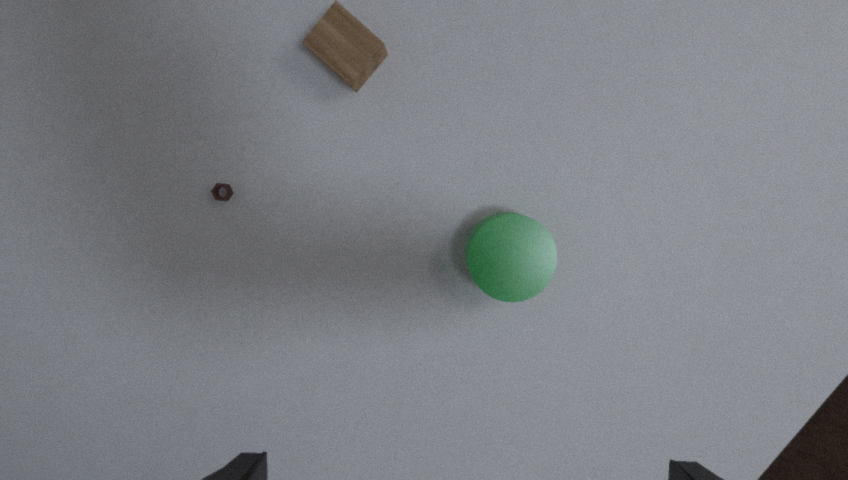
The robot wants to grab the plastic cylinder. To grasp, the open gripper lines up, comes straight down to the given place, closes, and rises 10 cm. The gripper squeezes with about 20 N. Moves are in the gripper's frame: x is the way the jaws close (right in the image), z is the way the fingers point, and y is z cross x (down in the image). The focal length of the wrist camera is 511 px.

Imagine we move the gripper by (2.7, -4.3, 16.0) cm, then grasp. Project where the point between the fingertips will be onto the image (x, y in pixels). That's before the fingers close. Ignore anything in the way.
(497, 238)

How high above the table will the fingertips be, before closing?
1.1 cm

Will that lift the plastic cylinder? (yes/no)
yes

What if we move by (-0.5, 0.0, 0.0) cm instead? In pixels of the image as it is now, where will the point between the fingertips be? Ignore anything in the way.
(444, 469)

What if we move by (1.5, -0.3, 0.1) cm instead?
(528, 459)

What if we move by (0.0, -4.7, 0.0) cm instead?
(471, 280)

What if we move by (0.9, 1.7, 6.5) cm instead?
(477, 418)
